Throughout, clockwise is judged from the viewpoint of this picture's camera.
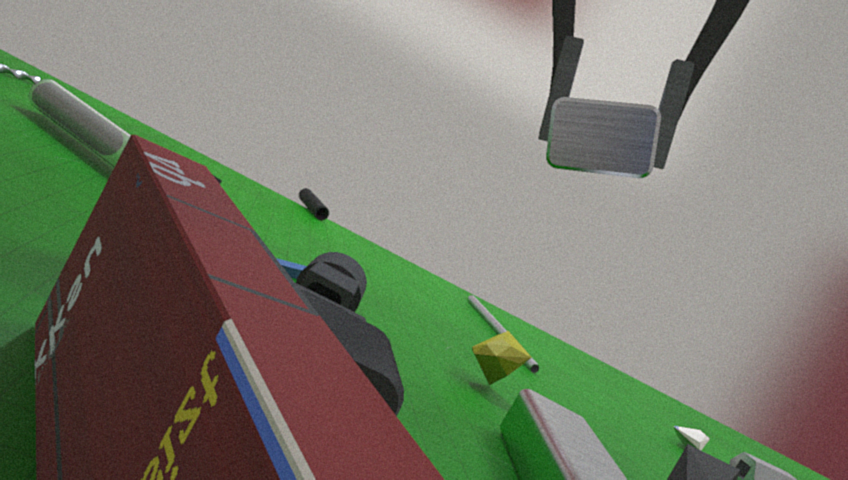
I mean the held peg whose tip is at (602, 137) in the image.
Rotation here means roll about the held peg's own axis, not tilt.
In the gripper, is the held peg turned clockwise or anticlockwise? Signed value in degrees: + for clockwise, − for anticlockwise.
-7
